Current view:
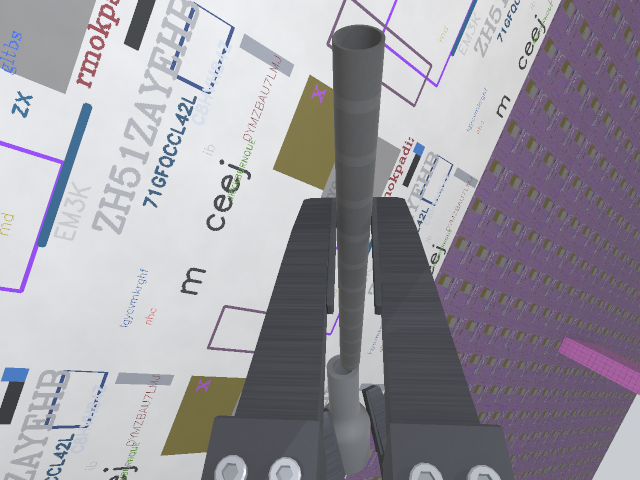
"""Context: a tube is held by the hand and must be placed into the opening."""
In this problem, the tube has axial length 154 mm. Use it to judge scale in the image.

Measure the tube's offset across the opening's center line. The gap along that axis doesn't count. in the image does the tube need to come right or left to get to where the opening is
left
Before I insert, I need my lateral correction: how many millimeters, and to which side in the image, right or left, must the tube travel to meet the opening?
4 mm, left
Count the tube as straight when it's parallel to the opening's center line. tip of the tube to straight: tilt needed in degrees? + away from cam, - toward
-21°
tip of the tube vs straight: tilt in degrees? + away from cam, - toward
+21°
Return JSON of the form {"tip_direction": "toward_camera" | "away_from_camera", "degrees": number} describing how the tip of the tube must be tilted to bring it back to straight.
{"tip_direction": "toward_camera", "degrees": 21}
